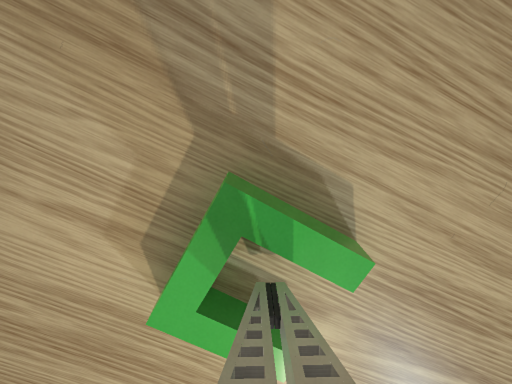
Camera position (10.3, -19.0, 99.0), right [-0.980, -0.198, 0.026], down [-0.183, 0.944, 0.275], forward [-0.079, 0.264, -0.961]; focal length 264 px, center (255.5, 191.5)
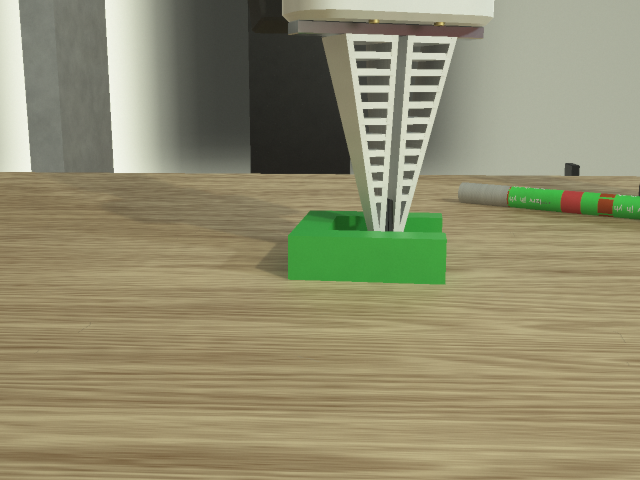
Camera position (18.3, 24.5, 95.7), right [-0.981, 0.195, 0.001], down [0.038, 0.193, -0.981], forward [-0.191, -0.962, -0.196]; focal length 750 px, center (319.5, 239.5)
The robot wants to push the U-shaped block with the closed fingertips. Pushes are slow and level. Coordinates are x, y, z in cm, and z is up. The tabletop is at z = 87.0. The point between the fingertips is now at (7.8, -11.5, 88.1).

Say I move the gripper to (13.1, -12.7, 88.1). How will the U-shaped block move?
It slides along with almost no turn.

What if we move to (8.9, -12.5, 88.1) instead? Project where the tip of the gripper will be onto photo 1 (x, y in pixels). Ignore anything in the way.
(251, 265)

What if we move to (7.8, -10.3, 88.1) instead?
(264, 307)

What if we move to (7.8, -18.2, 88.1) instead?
(304, 149)

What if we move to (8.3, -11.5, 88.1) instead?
(259, 285)
